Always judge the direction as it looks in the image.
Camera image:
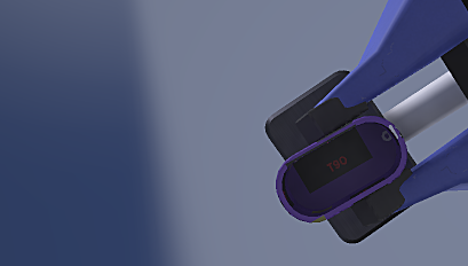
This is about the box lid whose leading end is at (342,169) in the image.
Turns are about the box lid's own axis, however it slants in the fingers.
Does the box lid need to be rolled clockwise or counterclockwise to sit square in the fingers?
counterclockwise

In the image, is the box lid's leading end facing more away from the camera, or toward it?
toward

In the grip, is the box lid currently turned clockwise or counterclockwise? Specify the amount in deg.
clockwise, 3°
